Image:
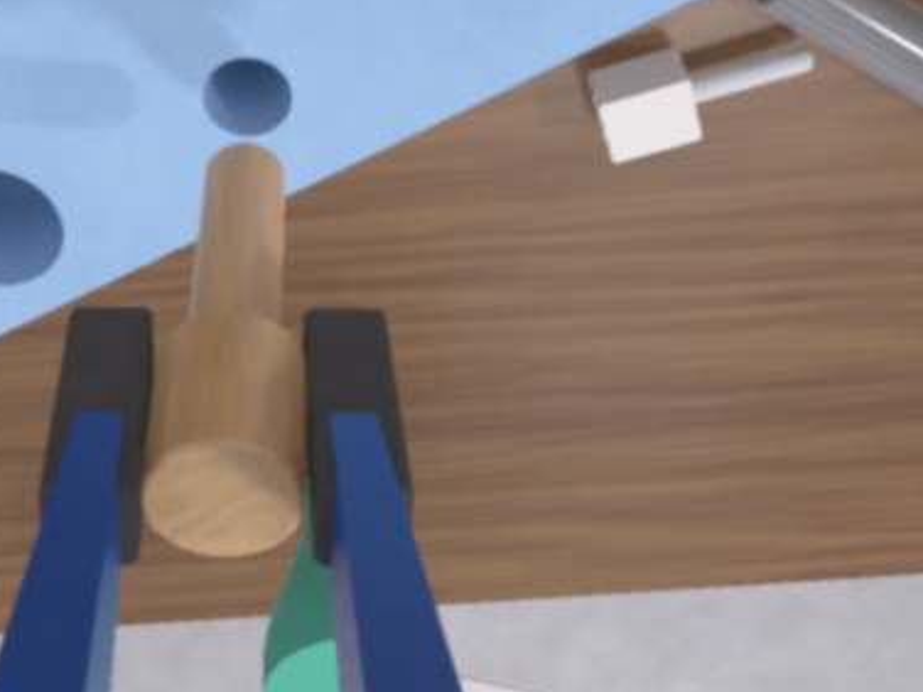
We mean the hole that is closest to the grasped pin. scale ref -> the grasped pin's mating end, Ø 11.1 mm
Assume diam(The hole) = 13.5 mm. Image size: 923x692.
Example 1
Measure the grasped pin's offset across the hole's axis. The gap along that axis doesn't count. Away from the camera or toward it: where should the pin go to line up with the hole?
Toward it
